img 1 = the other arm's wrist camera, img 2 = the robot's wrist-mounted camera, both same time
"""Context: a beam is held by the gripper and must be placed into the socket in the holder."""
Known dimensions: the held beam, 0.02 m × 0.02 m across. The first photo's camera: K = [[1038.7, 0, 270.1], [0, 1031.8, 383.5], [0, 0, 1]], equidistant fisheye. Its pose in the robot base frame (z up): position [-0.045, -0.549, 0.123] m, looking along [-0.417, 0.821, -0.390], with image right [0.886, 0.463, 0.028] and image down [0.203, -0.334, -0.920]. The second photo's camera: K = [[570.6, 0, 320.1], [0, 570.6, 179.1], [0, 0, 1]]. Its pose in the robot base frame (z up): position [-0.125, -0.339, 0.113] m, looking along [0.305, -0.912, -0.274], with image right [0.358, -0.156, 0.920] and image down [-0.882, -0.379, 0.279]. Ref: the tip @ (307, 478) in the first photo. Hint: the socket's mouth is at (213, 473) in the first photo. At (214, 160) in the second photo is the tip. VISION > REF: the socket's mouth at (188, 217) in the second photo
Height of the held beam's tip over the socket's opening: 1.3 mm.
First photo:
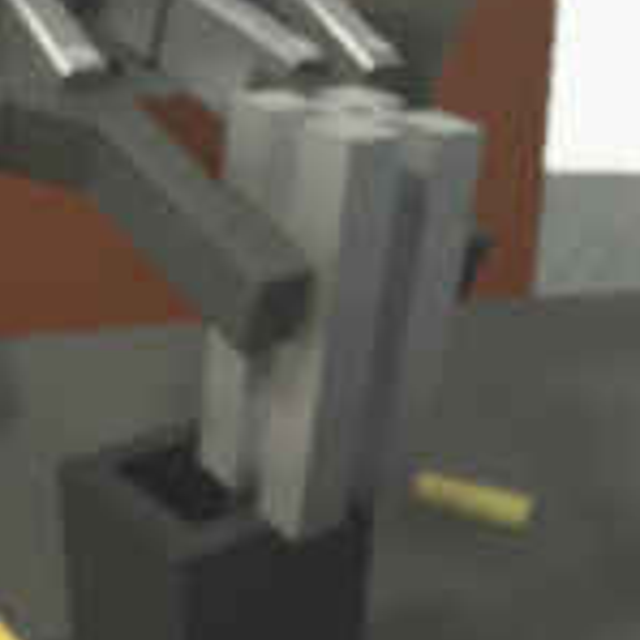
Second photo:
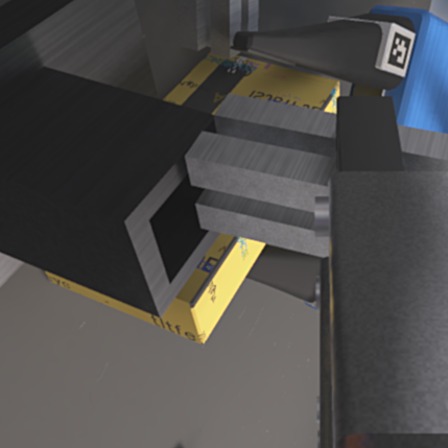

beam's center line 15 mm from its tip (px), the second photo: (283, 175)
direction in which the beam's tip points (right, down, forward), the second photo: [-0.96, -0.20, 0.20]
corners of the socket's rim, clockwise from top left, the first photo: (107, 464), (229, 428), (321, 482), (193, 528)

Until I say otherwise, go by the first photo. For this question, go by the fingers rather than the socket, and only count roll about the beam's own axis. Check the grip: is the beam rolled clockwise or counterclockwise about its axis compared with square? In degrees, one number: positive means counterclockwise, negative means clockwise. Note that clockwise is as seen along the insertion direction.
0.0
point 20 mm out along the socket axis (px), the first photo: (214, 332)
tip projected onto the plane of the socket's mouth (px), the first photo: (306, 487)
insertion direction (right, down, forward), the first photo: [-0.03, 0.92, 0.39]
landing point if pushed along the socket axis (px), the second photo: (209, 159)

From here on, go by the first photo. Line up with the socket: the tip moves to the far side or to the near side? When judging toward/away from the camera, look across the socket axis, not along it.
far side

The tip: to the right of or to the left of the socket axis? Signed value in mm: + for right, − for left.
12.3

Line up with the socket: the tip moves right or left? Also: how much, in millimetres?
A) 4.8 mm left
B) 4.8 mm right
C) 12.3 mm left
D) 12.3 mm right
C
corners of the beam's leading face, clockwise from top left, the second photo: (228, 93), (238, 164), (201, 228), (184, 156)

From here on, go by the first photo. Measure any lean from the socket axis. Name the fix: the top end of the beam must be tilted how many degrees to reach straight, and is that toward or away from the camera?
4.8 degrees away from the camera

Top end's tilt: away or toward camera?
toward

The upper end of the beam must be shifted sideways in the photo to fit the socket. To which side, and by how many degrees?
Left, 4.2°

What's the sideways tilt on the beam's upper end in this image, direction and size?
Right, 4.2°
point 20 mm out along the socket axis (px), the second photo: (276, 248)
